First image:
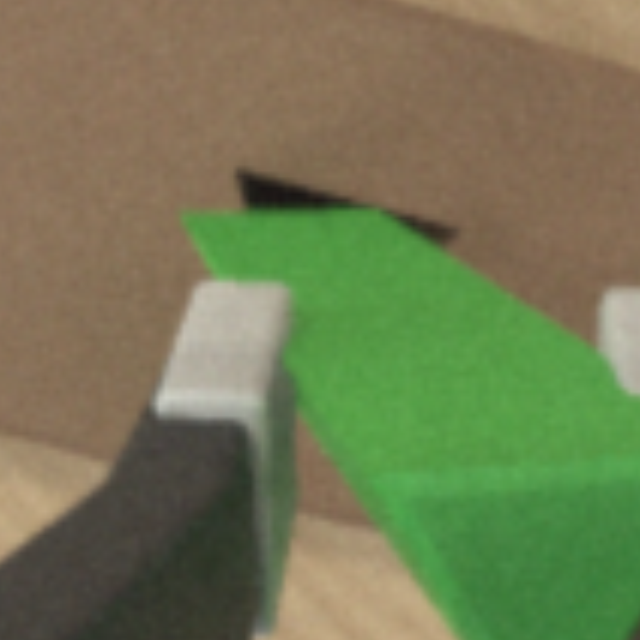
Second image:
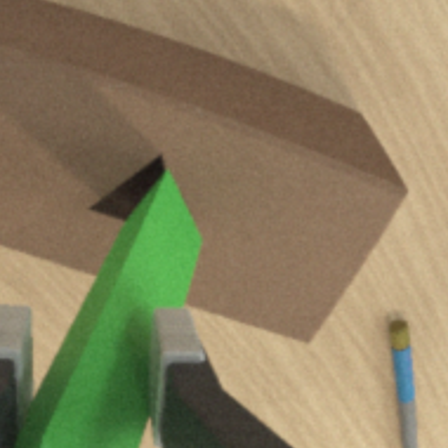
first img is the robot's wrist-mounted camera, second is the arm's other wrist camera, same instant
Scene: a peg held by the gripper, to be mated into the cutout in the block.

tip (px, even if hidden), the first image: [276, 267]
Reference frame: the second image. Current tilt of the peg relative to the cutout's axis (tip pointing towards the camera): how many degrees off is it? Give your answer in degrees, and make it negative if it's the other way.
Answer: -2
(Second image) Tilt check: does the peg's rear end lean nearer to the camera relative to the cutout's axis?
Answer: yes
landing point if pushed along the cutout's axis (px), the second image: [165, 204]
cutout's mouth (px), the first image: [330, 264]
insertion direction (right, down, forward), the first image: [-0.09, -0.09, 0.99]
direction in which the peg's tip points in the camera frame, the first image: [-0.24, -0.12, 0.96]
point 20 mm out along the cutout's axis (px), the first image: [342, 297]
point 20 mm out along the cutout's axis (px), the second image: [136, 245]
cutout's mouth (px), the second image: [142, 201]
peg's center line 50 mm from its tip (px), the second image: [112, 336]
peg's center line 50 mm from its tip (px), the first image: [393, 393]
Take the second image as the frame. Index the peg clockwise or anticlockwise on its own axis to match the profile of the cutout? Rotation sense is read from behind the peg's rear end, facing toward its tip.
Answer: clockwise
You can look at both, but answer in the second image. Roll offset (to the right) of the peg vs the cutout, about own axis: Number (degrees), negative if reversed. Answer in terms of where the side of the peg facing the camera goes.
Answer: -15
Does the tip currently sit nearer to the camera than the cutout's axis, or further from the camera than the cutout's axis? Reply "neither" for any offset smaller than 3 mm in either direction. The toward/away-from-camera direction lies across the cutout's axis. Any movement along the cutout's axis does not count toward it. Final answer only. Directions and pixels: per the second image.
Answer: neither
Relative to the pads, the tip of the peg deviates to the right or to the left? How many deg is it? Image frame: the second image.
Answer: right, 16°
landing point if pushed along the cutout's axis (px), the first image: [276, 262]
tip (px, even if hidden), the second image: [164, 210]
